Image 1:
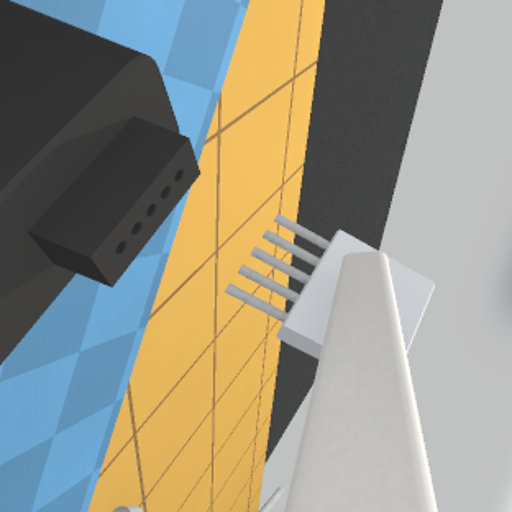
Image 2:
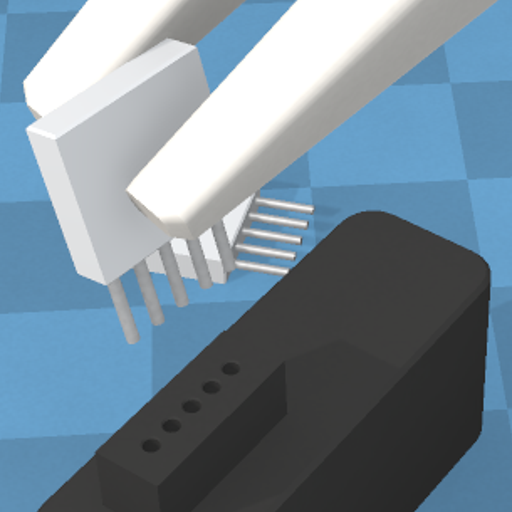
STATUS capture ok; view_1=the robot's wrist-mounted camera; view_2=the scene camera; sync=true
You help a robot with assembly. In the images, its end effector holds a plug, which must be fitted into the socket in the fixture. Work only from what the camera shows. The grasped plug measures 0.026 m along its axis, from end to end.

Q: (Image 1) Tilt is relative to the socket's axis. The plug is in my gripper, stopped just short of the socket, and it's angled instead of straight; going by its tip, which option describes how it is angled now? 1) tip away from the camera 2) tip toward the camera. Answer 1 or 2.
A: 2
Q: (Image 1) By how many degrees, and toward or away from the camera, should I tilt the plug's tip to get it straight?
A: 13 degrees, away from the camera.
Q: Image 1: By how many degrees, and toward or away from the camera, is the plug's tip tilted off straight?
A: 13 degrees, toward the camera.
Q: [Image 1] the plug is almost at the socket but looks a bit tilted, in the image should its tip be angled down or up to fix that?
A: its tip should be angled down.
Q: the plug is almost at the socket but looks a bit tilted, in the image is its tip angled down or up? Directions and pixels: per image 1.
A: its tip is angled up.
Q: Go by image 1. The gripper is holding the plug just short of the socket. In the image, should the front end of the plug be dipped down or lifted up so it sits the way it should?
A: down
